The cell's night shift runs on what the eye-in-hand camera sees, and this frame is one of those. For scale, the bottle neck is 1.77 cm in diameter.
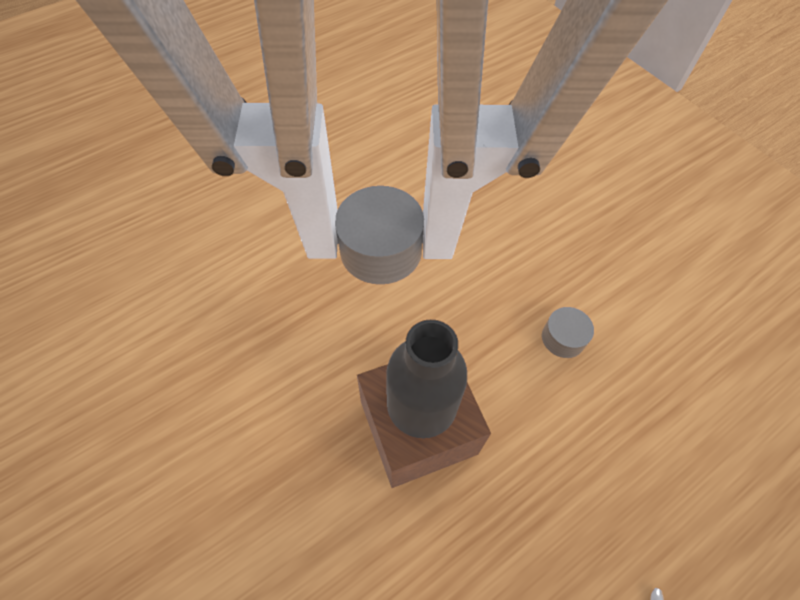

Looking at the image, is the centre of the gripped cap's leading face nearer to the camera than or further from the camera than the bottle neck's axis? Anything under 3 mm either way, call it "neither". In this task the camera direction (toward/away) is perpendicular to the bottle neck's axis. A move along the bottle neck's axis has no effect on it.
Further
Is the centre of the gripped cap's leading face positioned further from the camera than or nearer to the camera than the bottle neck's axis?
Further
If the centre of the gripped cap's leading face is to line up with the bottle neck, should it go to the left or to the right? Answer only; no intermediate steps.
Right
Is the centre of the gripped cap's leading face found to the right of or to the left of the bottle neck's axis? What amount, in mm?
17.3 mm left
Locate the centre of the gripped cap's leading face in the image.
[381, 250]
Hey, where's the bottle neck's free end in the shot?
[432, 342]
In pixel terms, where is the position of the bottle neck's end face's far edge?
[432, 318]
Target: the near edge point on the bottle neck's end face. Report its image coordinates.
[431, 367]
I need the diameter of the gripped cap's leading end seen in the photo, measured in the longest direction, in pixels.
82
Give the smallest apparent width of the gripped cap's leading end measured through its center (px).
67
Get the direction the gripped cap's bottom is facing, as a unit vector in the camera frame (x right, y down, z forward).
[0.00, 0.49, 0.87]
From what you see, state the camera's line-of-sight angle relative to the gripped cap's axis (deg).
35
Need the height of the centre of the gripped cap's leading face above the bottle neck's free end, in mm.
32.0
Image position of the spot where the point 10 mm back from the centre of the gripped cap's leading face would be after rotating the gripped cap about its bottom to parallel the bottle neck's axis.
[380, 228]
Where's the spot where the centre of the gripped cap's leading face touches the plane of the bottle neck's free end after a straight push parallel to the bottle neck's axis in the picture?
[382, 304]
